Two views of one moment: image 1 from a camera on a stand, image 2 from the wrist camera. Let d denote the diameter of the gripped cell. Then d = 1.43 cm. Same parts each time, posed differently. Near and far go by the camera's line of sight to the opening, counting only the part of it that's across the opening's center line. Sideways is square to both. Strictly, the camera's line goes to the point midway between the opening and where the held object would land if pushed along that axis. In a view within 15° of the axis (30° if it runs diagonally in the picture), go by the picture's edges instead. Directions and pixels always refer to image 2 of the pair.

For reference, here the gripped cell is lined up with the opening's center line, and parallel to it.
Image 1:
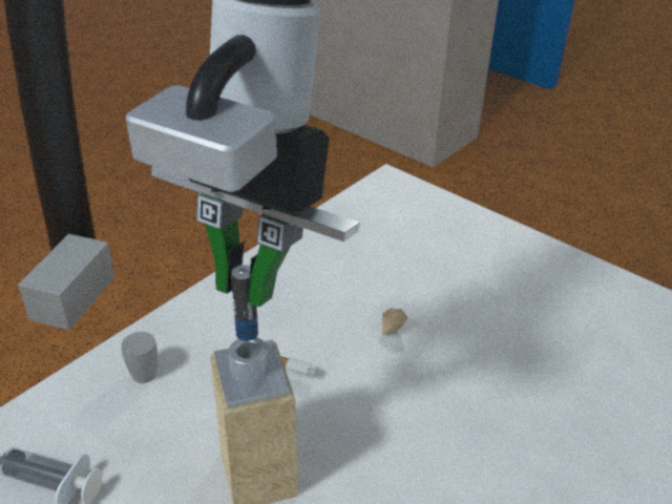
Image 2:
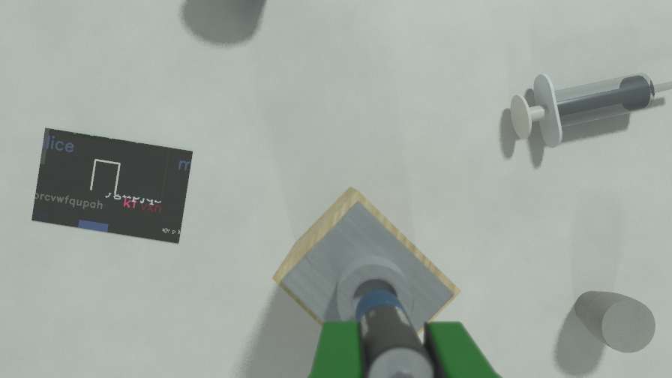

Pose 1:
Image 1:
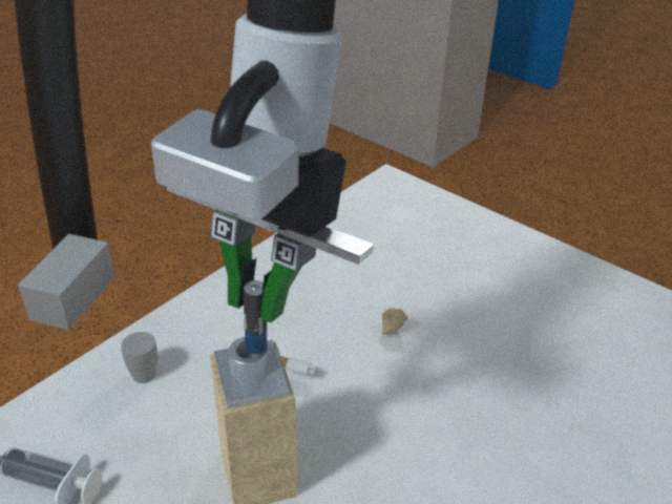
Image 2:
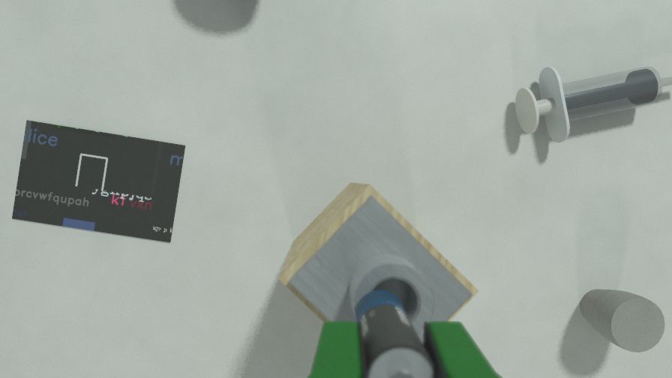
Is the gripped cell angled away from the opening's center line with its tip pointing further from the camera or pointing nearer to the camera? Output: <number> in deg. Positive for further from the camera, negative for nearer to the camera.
1
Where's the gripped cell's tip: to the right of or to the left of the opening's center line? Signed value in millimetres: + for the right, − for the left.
-5.2

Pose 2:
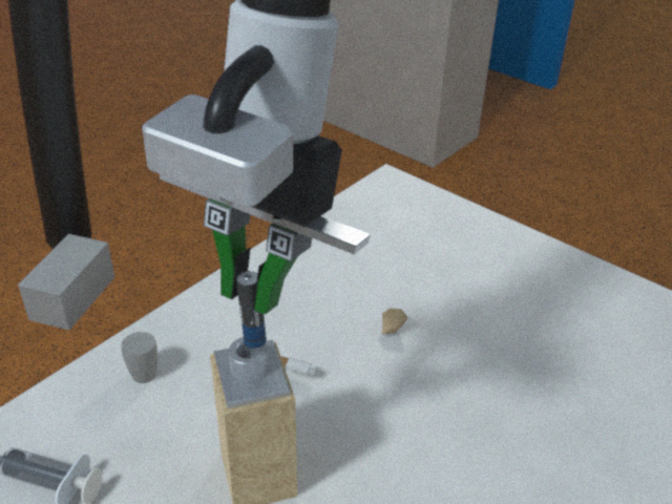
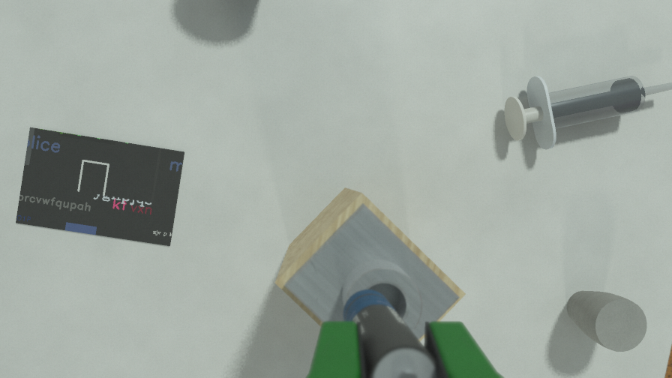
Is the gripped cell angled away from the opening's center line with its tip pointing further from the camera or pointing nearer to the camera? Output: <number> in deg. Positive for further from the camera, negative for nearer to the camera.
-1
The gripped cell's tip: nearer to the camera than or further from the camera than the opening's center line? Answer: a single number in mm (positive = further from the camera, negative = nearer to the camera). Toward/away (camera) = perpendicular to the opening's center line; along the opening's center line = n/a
-3.9
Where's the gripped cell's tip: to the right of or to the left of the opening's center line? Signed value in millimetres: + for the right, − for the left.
-5.6

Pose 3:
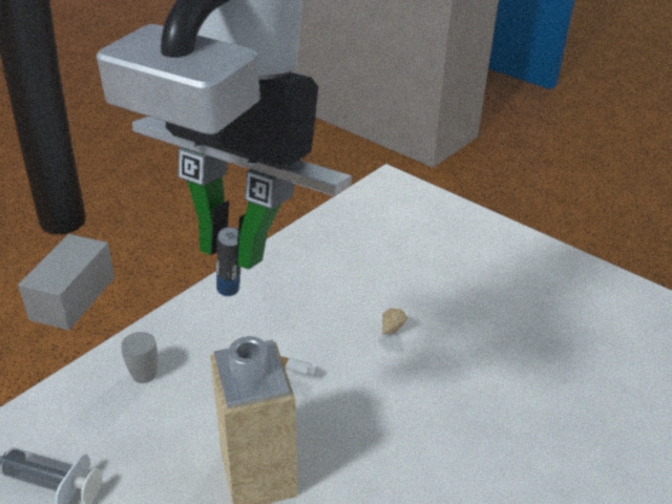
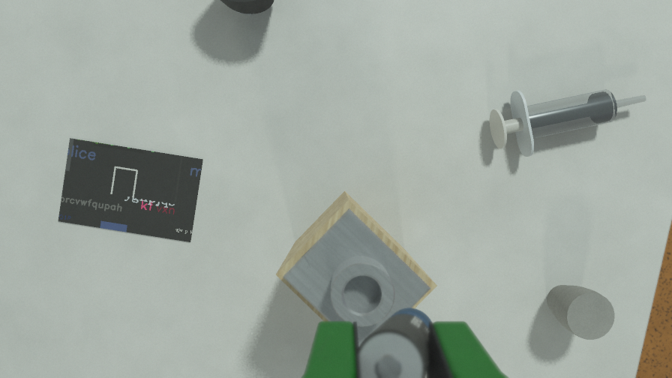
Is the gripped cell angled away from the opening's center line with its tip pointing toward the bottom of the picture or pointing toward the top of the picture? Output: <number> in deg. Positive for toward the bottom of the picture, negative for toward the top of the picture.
10
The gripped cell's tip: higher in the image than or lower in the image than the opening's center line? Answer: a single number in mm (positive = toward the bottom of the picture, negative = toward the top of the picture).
-0.5
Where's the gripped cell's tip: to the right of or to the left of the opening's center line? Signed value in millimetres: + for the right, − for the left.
11.5

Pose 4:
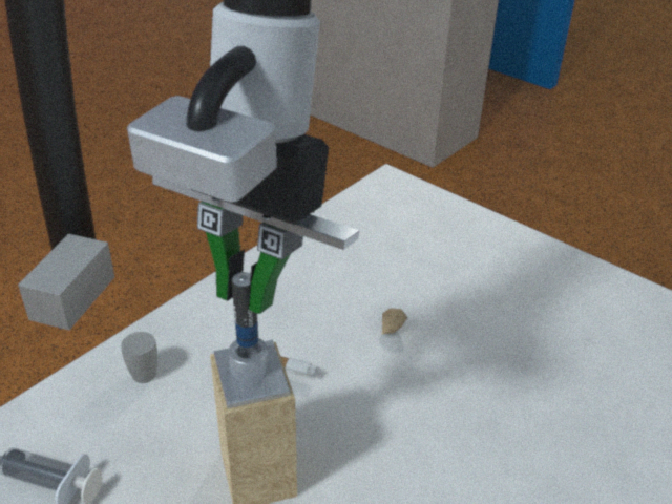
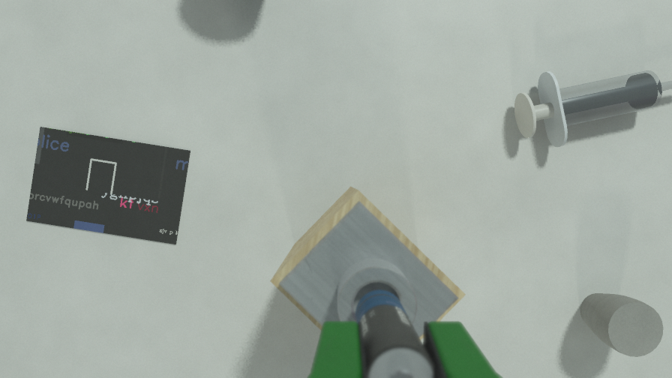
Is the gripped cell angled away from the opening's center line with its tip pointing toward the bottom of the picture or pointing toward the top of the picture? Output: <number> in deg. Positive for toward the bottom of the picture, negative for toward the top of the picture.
0
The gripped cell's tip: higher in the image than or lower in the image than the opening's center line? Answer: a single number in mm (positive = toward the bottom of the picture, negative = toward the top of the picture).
0.1
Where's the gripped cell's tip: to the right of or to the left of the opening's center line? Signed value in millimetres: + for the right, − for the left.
0.0

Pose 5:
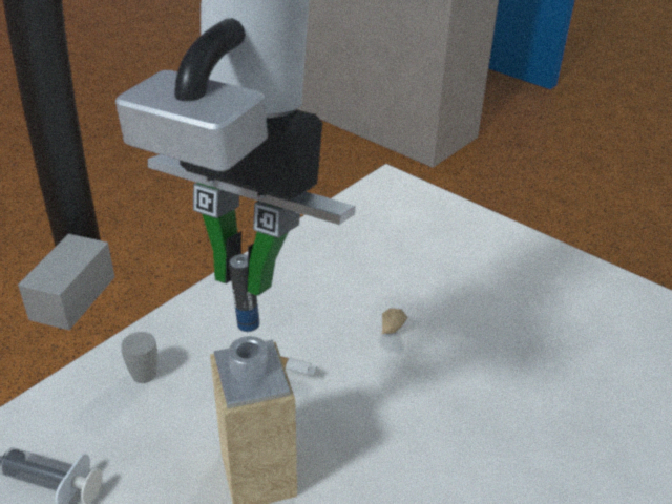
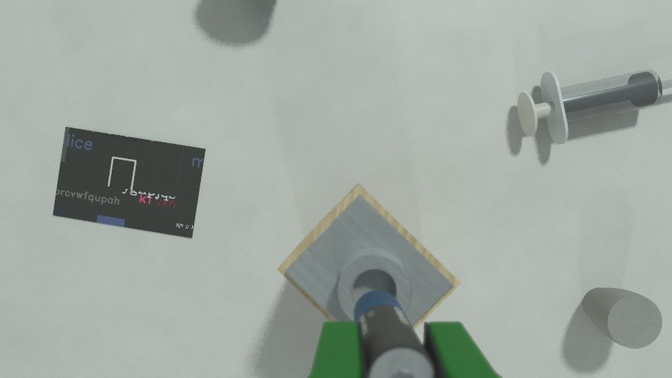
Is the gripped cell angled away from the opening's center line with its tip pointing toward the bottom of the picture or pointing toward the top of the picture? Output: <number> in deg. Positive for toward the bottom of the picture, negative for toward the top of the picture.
0
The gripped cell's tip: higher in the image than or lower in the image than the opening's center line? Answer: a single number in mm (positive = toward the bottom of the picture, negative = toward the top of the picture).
2.2
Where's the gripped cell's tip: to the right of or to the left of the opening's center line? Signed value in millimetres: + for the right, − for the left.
0.0
